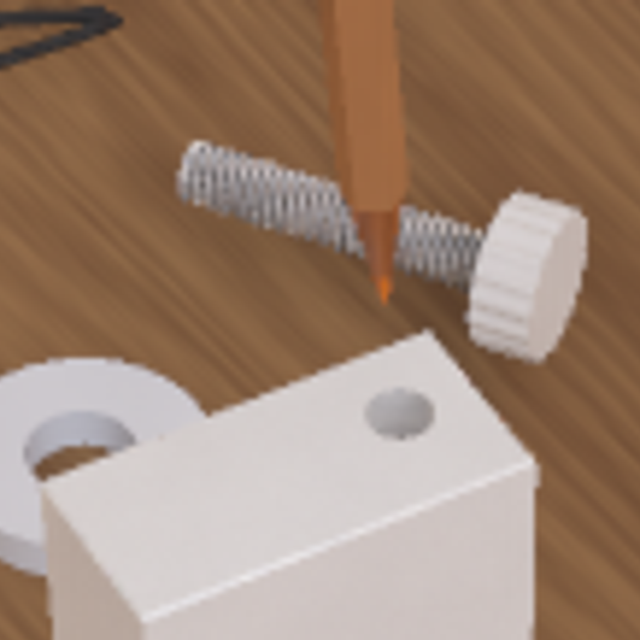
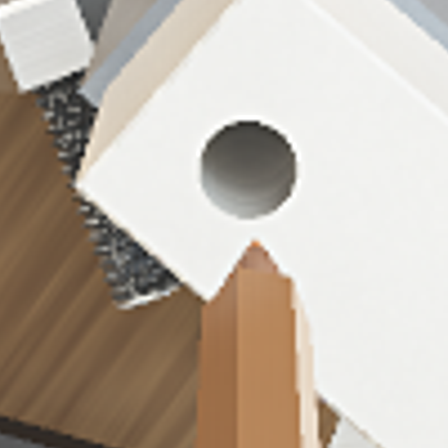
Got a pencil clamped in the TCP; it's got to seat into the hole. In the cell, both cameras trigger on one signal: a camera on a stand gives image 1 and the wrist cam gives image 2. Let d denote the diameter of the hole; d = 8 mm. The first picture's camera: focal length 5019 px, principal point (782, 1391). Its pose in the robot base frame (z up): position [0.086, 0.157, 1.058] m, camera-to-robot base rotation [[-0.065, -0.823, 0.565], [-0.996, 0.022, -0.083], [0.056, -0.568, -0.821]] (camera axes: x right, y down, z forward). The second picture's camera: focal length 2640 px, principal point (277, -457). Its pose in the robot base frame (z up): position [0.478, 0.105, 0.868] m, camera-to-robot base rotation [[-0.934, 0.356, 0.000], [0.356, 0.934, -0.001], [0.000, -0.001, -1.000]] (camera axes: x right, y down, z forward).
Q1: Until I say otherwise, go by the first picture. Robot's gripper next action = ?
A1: Tilt the pencil's rear end 3.7° right, pivoting on its leading end. Shift the pencil 2 mm right. Then slide it straight in.

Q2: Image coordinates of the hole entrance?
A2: (400, 413)

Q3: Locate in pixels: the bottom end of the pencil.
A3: (384, 299)

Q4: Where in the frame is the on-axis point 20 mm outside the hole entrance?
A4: (398, 280)

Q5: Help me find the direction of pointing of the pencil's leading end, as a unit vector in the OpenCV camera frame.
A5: [0.01, 0.57, 0.82]

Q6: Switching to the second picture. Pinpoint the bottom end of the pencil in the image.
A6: (255, 243)

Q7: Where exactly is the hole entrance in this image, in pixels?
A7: (248, 169)

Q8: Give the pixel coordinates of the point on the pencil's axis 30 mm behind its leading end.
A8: (257, 400)

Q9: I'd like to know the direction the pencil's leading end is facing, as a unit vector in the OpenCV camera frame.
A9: [-0.01, -0.06, 1.00]

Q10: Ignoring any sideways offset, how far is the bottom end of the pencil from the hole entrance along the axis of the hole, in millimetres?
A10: 17 mm

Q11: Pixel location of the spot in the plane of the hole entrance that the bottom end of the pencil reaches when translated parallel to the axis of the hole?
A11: (257, 186)

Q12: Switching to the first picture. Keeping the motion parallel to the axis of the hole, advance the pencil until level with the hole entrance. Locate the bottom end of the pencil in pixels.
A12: (386, 415)
